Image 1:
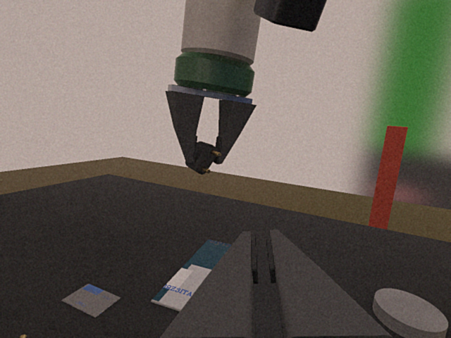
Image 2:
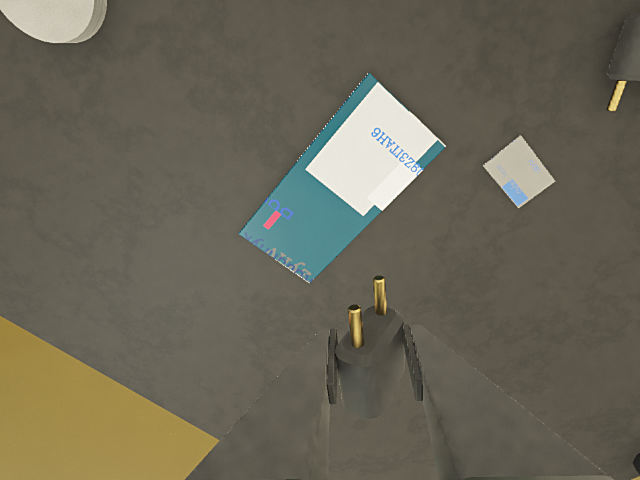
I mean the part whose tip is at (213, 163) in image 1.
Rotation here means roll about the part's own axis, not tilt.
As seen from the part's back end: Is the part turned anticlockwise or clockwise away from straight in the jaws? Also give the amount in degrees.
29° anticlockwise
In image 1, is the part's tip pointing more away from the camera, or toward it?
Toward
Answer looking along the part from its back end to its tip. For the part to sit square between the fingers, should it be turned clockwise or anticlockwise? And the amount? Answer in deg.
29° clockwise
